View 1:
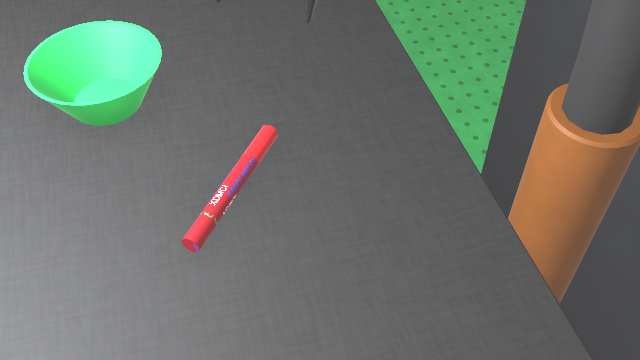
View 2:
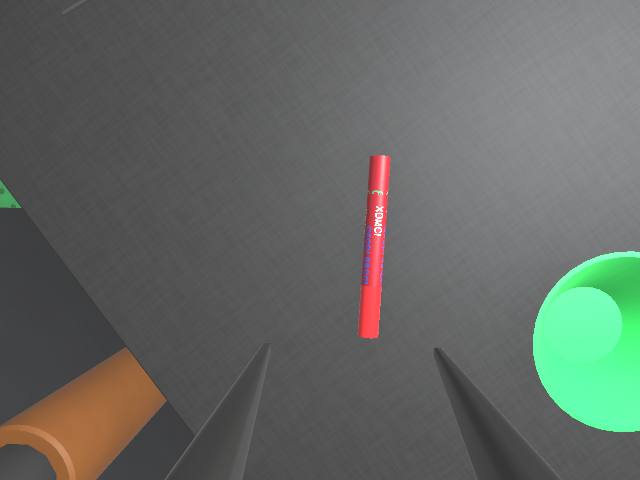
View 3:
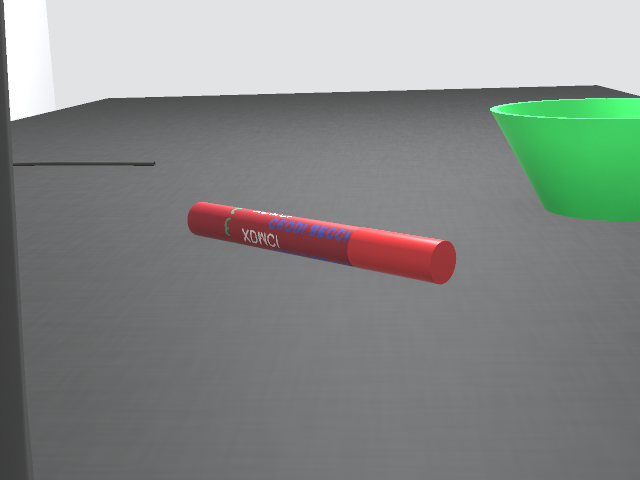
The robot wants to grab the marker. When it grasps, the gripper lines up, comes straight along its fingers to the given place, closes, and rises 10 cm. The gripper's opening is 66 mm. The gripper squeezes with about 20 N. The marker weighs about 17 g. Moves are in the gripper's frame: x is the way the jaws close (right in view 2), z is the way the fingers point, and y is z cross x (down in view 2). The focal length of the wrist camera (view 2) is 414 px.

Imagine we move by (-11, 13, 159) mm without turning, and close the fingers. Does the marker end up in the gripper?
No

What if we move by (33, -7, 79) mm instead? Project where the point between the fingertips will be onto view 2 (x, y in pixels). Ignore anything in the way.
(403, 264)

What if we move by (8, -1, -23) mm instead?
(376, 384)

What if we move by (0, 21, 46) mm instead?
(346, 336)

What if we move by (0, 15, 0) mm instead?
(350, 381)

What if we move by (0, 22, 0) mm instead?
(349, 395)

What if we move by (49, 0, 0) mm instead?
(473, 352)

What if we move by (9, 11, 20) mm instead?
(368, 346)
